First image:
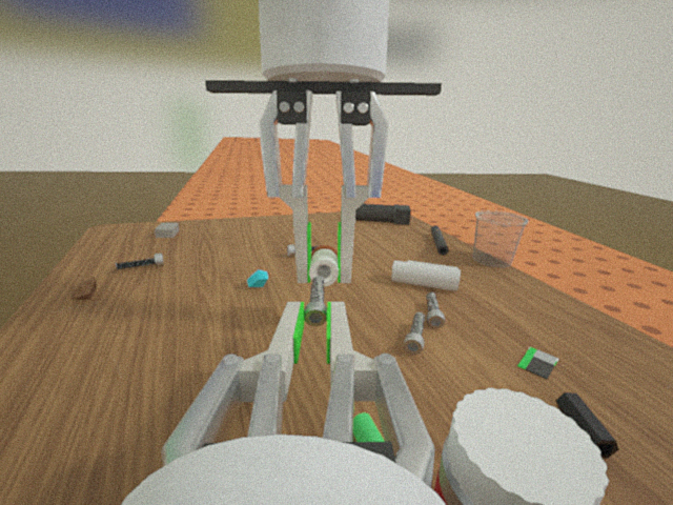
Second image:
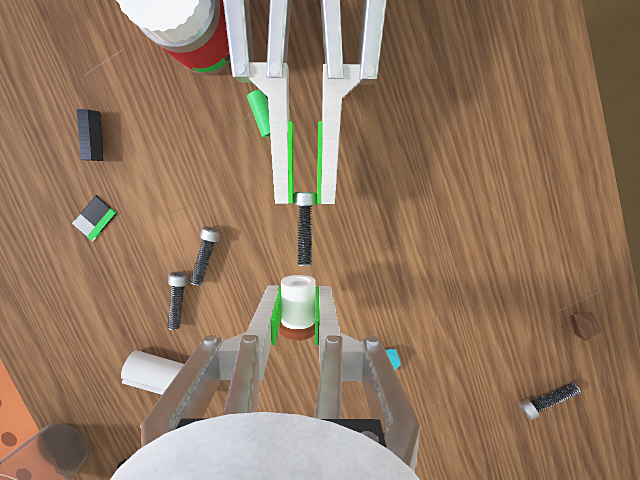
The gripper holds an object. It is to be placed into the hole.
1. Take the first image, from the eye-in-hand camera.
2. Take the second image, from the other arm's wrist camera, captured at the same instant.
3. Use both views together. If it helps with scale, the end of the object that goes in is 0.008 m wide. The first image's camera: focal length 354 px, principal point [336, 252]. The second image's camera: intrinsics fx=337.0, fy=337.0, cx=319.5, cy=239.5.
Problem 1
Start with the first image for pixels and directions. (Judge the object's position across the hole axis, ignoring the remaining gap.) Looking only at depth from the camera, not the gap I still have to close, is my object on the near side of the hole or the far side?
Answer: It's on the far side.
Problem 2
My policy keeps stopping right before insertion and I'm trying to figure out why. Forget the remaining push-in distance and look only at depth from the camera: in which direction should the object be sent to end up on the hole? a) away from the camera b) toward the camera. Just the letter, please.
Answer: b
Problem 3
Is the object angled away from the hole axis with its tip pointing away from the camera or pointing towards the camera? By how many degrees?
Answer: 9° towards
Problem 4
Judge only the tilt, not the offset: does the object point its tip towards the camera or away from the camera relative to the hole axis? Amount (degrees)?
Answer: 9° towards
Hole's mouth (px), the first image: [323, 273]
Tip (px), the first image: [318, 281]
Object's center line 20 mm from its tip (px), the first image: [316, 299]
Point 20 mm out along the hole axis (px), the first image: [323, 285]
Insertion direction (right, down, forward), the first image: [-0.01, -0.29, 0.96]
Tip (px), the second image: [304, 264]
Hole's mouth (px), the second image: [298, 280]
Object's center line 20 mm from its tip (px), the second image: [305, 226]
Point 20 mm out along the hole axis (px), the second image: [298, 243]
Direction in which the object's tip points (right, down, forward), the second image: [-0.01, 1.00, 0.10]
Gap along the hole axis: 8.2 mm
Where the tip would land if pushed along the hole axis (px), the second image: [304, 279]
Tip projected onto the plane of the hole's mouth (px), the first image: [318, 276]
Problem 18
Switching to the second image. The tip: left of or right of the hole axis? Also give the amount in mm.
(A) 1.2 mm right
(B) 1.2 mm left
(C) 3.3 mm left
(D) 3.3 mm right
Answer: D
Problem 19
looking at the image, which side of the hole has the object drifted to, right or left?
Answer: right
